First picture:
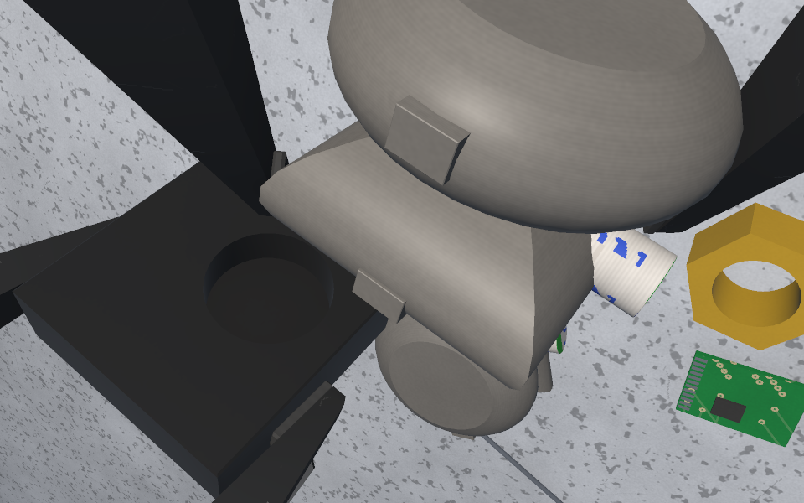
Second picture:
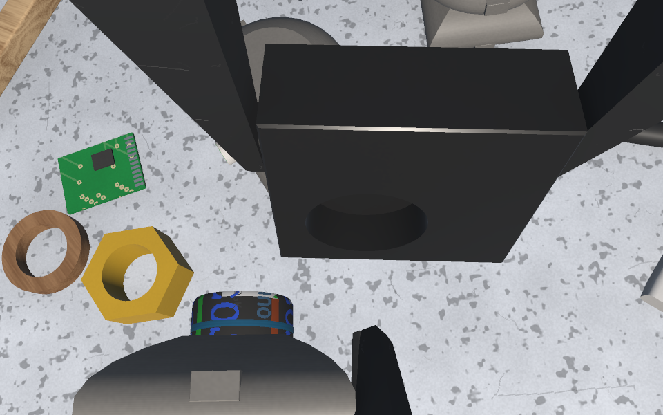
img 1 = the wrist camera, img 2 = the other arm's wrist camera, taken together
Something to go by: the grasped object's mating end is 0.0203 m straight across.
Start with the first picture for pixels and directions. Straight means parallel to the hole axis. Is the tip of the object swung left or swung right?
It's swung left.

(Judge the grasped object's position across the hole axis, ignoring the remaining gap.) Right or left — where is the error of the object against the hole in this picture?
Right

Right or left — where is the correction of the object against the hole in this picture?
Left

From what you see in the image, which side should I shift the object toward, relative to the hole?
The left

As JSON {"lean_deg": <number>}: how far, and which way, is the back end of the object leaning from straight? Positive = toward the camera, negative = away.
{"lean_deg": -8.4}

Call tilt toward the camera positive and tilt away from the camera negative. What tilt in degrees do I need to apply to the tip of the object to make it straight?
-8.4°

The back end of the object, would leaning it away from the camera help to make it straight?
No
